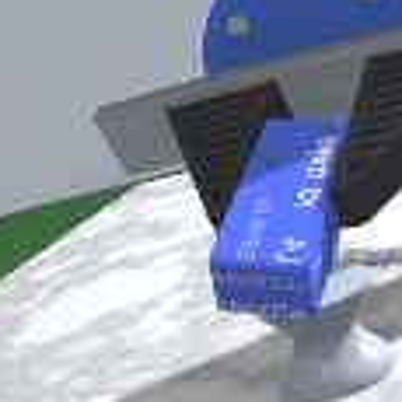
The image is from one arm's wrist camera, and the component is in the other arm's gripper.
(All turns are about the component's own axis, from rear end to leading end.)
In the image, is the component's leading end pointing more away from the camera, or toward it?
Toward
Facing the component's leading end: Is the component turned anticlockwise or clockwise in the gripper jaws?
Clockwise
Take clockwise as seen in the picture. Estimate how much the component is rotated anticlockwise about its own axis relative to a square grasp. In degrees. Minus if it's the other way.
-18
